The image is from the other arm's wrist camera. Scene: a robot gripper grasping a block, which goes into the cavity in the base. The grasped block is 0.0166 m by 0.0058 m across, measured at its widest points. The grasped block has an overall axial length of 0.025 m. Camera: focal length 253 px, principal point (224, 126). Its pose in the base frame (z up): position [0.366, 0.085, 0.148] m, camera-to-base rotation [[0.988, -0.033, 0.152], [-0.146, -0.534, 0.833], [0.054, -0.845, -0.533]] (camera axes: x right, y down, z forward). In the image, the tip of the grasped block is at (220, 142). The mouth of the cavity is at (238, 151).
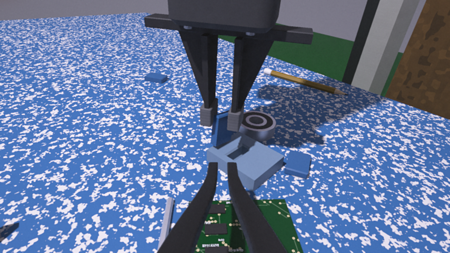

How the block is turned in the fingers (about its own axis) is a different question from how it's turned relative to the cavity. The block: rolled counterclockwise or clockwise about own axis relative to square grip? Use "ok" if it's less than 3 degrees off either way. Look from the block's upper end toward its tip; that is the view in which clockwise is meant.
Clockwise

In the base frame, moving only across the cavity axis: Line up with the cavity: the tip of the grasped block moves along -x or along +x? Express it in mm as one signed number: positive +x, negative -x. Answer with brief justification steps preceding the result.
Move right ≈ 14.2 mm, along [0.98, -0.21, 0.00]
Move to the far side ≈ -6.7 mm, along [0.21, 0.98, 0.00]
x: 14.2 × 0.98 + -6.7 × 0.21 = 12.5 mm
Final answer: 12.5

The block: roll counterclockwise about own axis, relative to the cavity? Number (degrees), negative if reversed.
-1

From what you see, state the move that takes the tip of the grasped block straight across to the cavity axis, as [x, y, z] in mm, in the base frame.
[12.5, -9.5, 0.0]

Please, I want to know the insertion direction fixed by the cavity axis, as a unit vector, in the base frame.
[0.00, 0.00, -1.00]

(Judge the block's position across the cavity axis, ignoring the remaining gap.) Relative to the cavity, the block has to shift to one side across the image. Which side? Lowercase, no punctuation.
right

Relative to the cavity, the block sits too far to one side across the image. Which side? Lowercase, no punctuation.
left

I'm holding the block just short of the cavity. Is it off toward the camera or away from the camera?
It's off away from the camera.

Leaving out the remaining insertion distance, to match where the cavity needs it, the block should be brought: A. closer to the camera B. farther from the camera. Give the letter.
A

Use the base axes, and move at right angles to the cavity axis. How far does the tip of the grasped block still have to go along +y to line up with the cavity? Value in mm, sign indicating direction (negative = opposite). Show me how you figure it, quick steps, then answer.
Move right ≈ 14.2 mm, along [0.98, -0.21, 0.00]
Move to the far side ≈ -6.7 mm, along [0.21, 0.98, 0.00]
y: 14.2 × -0.21 + -6.7 × 0.98 = -9.5 mm
Final answer: -9.5
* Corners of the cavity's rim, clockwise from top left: (226, 154), (242, 144), (250, 148), (234, 159)
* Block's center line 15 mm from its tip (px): (222, 125)
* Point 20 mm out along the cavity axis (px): (241, 129)
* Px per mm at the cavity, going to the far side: 0.8
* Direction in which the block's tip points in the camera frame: [-0.10, 0.88, 0.46]
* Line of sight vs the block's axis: 59 degrees
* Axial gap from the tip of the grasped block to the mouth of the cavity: 2.3 mm
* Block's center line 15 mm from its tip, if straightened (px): (221, 126)
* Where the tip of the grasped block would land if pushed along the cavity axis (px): (220, 144)
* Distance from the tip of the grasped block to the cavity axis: 15.7 mm
